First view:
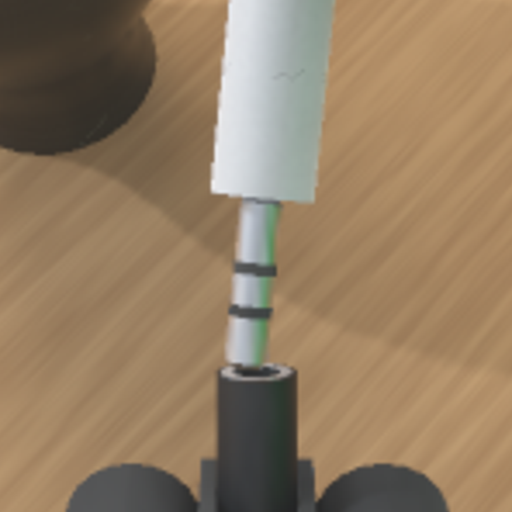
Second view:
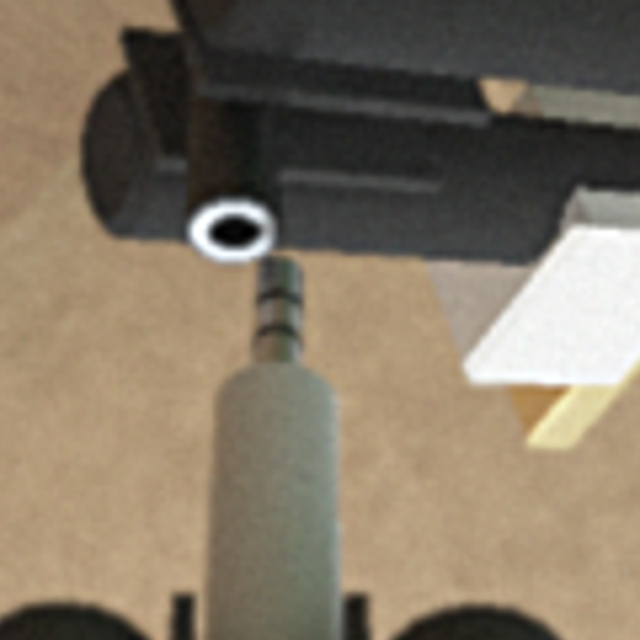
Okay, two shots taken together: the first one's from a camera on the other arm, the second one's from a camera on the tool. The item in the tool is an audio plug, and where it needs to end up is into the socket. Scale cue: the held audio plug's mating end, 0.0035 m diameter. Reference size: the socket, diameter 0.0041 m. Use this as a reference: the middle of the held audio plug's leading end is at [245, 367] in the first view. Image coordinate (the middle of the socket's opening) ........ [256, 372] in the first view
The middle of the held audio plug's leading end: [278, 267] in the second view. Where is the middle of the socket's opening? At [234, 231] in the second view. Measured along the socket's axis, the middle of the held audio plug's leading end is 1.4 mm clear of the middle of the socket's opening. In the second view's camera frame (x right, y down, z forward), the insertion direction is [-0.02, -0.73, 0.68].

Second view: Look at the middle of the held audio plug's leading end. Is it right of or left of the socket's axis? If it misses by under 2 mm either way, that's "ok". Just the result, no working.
right
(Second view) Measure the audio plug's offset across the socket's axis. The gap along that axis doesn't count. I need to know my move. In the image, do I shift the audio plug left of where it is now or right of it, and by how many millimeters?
Left of it, 3.2 mm
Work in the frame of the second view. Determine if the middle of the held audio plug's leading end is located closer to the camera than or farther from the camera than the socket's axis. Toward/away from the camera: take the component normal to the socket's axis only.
farther
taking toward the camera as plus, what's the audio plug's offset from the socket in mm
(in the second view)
-2.4 mm
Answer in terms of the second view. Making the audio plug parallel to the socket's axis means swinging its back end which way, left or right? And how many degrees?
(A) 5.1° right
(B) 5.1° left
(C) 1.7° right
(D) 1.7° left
C
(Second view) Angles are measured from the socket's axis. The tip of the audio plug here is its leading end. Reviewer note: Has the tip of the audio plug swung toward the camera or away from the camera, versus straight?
The tip has swung 7.4° away from the camera.
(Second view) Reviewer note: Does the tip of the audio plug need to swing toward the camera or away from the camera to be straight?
The tip needs to swing 7.4° toward the camera.
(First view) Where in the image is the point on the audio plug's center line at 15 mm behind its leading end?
[263, 184]
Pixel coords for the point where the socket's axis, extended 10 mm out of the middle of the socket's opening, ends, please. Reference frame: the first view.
[255, 255]
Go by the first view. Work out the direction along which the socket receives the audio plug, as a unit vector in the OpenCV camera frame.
[0.00, 0.99, 0.16]
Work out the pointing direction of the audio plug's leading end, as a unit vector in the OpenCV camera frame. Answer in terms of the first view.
[-0.10, 0.99, 0.08]
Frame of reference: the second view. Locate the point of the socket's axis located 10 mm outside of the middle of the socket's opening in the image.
[234, 340]
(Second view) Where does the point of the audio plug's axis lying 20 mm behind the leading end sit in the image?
[274, 473]
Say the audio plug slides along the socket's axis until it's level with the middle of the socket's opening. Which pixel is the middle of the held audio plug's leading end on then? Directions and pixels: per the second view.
[278, 253]
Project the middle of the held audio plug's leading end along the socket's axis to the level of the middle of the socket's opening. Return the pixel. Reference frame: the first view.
[245, 383]
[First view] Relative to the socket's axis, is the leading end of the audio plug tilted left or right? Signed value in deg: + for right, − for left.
-6.1
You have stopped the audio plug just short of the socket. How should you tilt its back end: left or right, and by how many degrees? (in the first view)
Left, 6.1°
